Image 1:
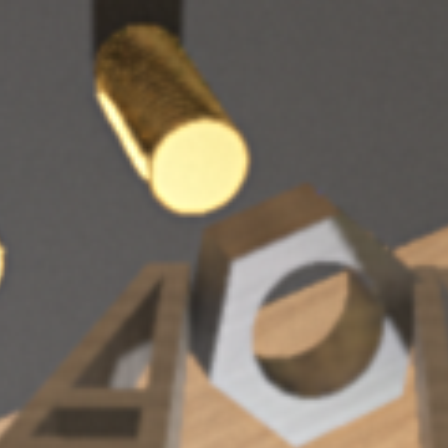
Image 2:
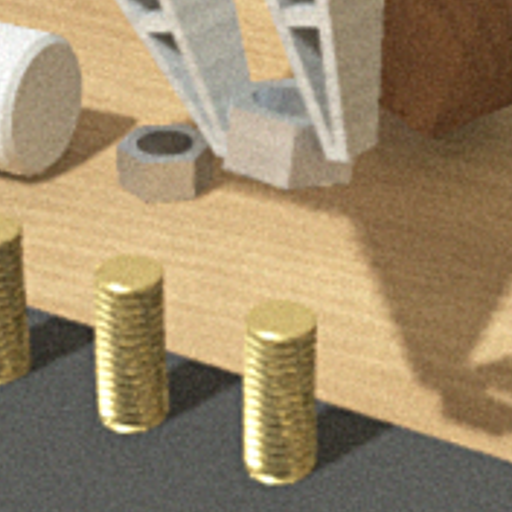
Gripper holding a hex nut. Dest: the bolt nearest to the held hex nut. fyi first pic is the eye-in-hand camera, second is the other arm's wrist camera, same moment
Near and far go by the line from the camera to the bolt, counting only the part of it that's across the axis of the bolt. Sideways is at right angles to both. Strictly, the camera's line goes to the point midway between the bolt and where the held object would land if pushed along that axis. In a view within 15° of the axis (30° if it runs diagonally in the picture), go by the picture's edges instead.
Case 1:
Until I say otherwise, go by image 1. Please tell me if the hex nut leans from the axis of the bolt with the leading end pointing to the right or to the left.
left
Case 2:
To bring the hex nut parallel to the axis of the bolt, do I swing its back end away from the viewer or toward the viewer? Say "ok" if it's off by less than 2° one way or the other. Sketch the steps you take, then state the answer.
If it were straight, the hex nut would be seen about 35° from end-on
It's seen about 27° from end-on
Its back end leans 35 - 27 = 8° toward the viewer, so its leading end points away from the viewer
Final answer: away
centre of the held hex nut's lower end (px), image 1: [284, 291]
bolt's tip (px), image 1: [199, 167]
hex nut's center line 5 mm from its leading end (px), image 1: [304, 313]
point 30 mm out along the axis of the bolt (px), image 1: [302, 336]
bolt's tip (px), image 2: [280, 317]
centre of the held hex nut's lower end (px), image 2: [286, 164]
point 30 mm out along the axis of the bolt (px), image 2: [282, 115]
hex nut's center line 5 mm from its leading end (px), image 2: [291, 127]
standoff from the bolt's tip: 23.3 mm
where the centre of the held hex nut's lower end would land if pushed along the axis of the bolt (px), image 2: [284, 319]
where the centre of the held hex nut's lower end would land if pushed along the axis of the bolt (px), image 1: [207, 166]
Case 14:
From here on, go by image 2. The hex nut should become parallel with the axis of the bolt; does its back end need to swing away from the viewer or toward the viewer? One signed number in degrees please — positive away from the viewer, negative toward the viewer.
-6
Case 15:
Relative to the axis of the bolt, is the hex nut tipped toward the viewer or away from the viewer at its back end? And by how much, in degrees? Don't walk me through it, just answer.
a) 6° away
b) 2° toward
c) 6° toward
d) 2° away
a
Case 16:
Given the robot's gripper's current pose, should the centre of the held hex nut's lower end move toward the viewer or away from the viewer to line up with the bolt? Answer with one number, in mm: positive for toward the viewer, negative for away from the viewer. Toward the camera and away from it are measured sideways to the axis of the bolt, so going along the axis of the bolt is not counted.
-0.5
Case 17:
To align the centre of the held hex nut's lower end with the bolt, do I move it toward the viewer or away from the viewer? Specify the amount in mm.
0.5 mm away
